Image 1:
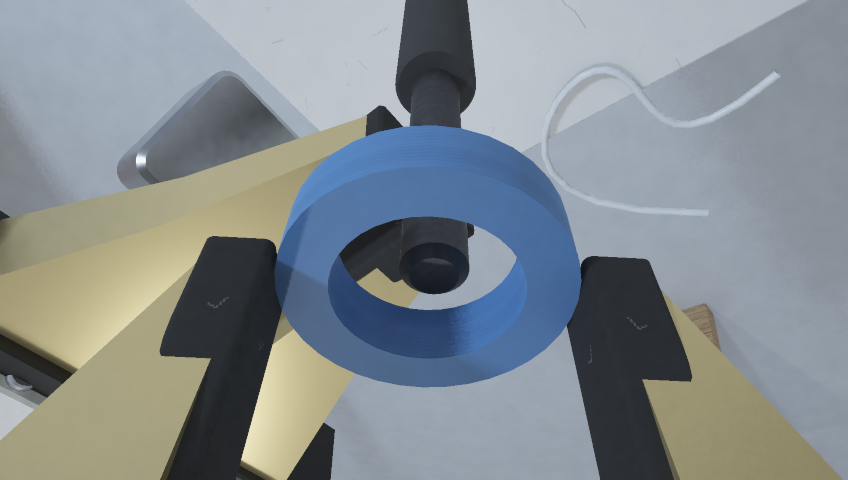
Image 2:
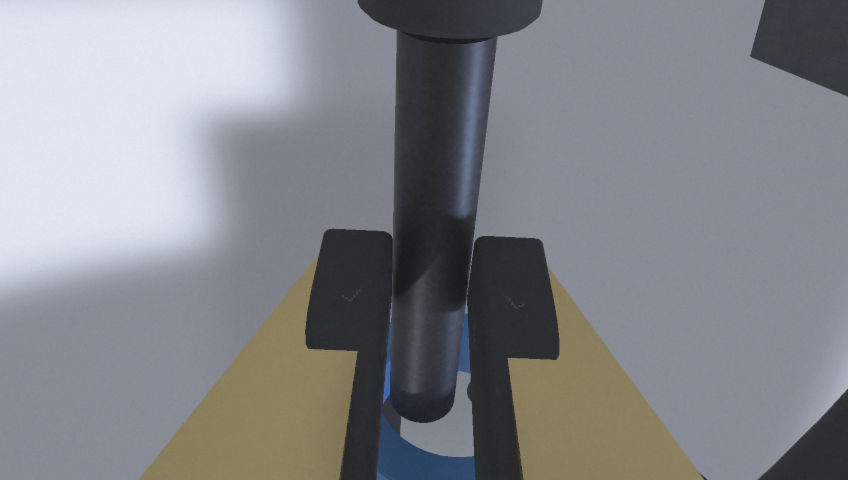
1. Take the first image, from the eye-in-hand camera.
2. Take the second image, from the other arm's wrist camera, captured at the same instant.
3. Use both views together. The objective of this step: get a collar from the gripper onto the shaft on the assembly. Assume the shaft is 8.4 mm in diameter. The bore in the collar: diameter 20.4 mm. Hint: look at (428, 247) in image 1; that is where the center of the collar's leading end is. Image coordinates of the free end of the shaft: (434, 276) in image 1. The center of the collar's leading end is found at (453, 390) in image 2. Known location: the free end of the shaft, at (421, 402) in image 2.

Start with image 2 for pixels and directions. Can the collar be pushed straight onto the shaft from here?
Yes. It's lined up and straight, so guide it straight on.

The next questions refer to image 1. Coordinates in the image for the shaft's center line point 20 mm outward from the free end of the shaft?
(432, 425)

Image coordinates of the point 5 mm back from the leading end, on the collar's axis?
(427, 277)

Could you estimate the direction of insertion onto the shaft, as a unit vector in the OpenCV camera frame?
[0.02, -0.64, 0.77]

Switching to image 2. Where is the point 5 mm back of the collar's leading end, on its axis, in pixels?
(450, 413)

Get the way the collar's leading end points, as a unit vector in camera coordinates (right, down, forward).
[0.05, -0.80, -0.60]

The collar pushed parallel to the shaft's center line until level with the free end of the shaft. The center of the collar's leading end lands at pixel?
(453, 388)

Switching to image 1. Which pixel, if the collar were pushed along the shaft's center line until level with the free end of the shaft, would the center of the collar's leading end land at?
(428, 245)
